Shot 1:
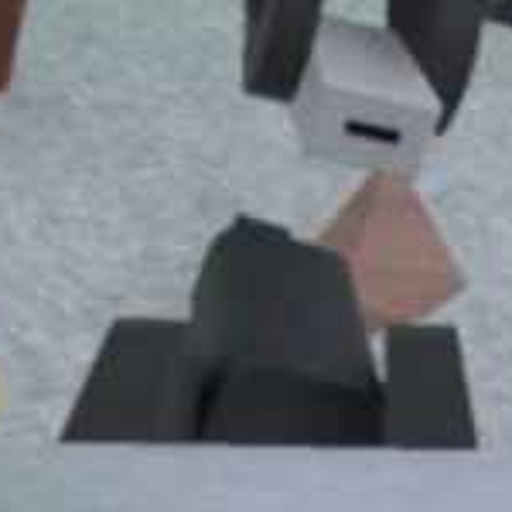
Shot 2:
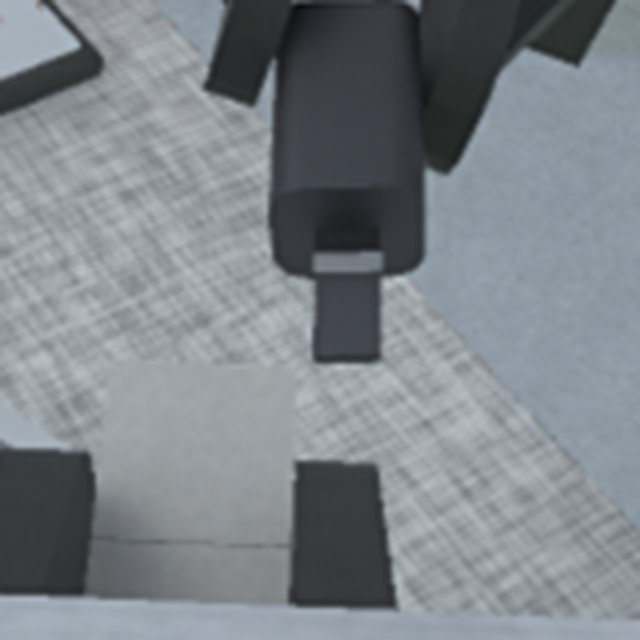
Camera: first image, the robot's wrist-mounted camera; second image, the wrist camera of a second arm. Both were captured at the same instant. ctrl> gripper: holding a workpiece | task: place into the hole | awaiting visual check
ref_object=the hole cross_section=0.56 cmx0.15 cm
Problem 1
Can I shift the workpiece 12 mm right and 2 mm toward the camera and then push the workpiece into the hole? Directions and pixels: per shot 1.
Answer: No. Swing the workpiece's rear end 3° toward the camera, pivoting on its tip. Roll it 5° counterclockwise, as seen from its rear end. Then make that move, and guide it straight in.
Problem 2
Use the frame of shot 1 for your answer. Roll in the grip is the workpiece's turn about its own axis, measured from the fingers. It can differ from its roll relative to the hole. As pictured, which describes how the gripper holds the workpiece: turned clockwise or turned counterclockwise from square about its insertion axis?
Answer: It's held turned clockwise from square.
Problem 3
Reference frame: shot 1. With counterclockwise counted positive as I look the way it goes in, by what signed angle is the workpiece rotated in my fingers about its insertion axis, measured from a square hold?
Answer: -20°
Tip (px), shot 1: x=261, y=224
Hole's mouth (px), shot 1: x=372, y=132
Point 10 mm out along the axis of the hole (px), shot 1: x=388, y=166
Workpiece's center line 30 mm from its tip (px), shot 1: x=288, y=397
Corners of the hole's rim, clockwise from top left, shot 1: x=347, y=118, x=402, y=131, x=398, y=145, x=342, y=133
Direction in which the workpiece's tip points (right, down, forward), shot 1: [-0.14, -0.49, 0.86]
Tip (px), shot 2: x=347, y=359
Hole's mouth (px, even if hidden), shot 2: x=205, y=395
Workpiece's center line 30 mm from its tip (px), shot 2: x=348, y=88
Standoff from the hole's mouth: 10 mm
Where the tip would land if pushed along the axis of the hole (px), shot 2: x=345, y=469
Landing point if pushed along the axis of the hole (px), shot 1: x=253, y=187
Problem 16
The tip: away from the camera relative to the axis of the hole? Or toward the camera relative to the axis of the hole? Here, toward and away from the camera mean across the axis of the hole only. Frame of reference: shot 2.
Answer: Away
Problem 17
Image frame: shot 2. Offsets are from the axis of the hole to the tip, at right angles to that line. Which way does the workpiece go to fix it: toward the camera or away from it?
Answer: Toward the camera, 8 mm.
